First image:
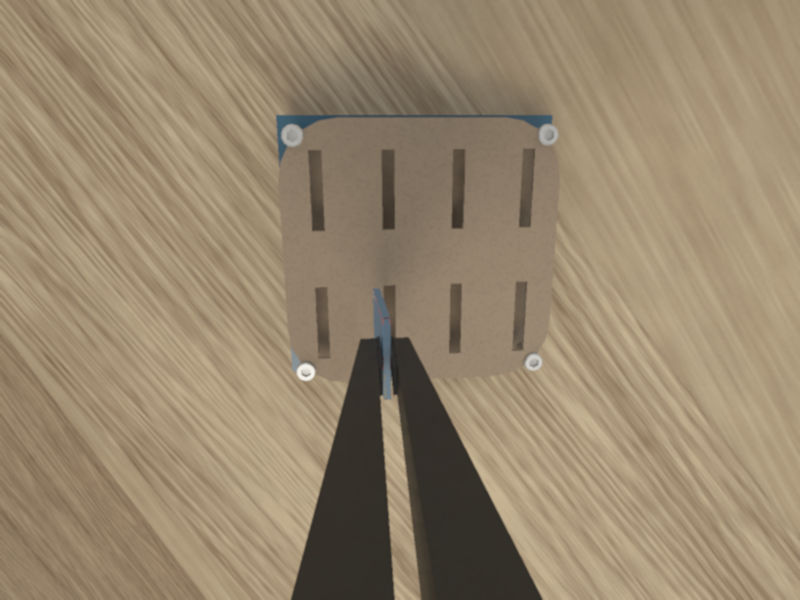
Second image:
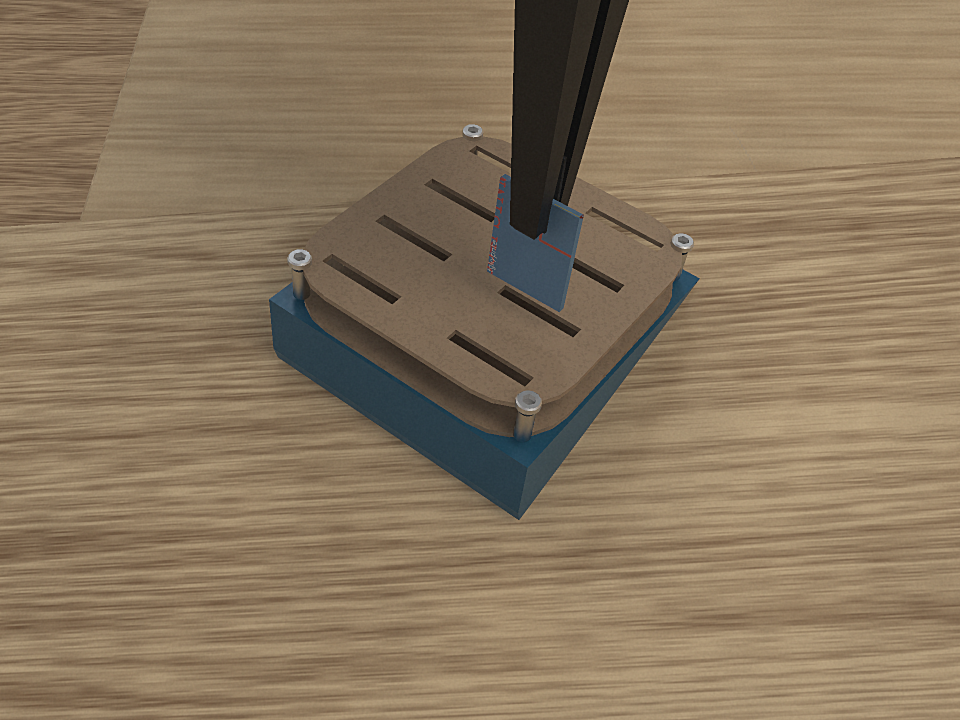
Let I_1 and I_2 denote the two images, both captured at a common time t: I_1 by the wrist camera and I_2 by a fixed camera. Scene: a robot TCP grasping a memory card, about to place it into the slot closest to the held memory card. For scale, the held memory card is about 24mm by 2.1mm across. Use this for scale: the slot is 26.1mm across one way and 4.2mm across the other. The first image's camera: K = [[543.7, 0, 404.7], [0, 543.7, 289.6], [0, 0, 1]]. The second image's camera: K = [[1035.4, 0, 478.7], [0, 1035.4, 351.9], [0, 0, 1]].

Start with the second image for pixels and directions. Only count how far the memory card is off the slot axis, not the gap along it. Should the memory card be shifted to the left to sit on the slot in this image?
No
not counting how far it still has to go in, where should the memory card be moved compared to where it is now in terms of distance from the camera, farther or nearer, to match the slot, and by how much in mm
farther, 3 mm
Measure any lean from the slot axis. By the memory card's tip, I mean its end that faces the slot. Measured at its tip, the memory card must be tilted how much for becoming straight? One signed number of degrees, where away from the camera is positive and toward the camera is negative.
+3°
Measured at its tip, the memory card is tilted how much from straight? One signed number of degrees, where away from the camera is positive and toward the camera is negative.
-3°
